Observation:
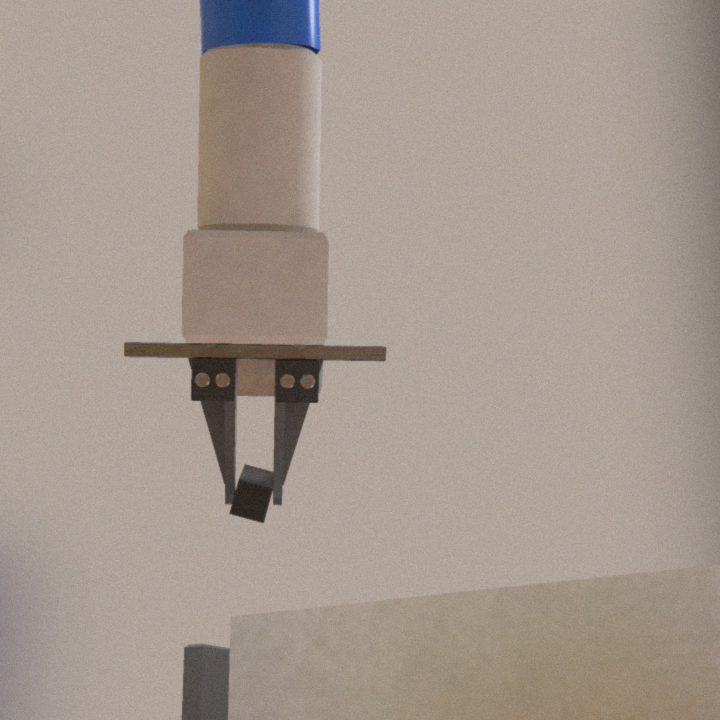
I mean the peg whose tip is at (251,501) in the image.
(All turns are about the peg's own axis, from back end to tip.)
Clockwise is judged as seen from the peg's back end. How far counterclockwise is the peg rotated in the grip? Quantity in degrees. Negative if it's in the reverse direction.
14
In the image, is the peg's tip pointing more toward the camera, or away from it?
toward
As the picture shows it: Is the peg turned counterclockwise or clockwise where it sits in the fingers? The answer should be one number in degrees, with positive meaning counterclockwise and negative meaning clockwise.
-14
